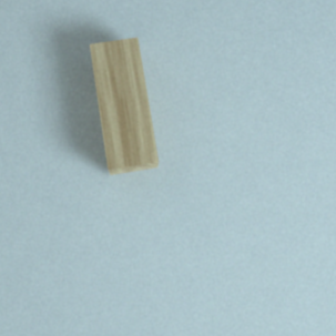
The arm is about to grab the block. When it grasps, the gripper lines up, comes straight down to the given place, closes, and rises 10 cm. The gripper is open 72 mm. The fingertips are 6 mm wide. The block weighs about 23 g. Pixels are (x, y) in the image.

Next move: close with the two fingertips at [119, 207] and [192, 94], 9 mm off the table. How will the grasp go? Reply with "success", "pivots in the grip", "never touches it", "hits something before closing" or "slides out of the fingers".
slides out of the fingers
